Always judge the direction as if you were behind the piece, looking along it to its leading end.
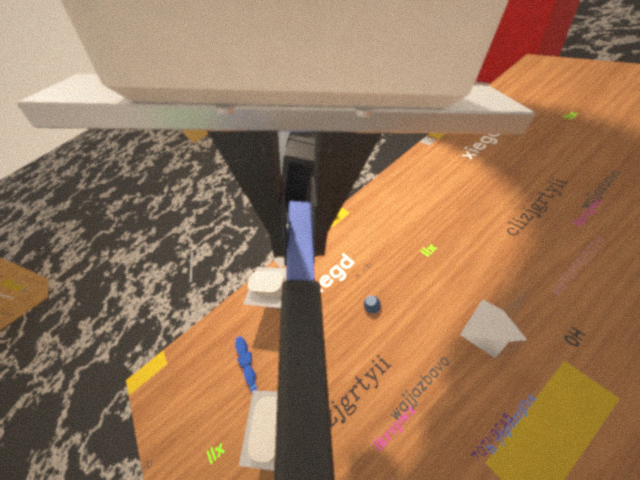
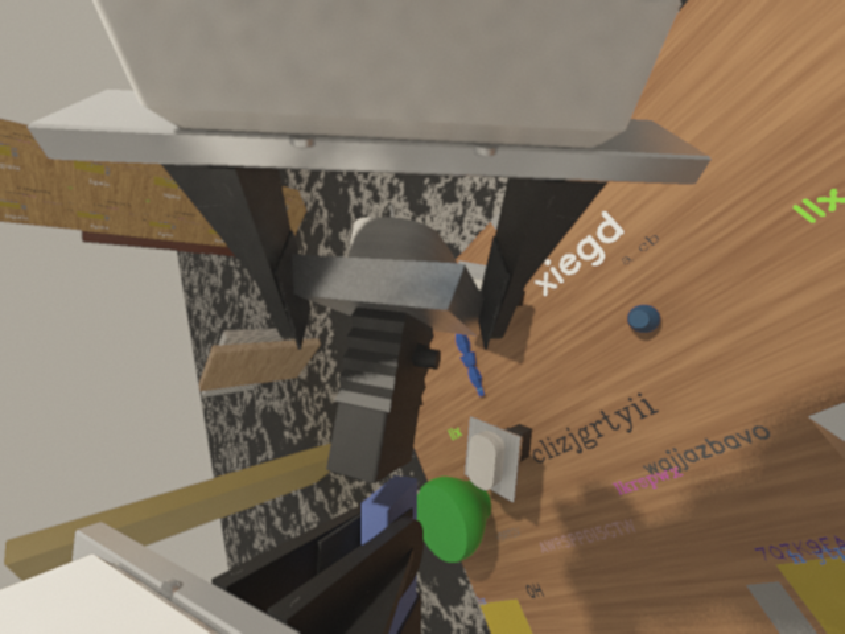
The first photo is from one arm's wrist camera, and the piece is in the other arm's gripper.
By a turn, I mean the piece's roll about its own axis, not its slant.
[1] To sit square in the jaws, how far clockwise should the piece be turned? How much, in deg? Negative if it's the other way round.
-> -22
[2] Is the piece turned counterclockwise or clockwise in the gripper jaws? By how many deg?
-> Clockwise, 22°
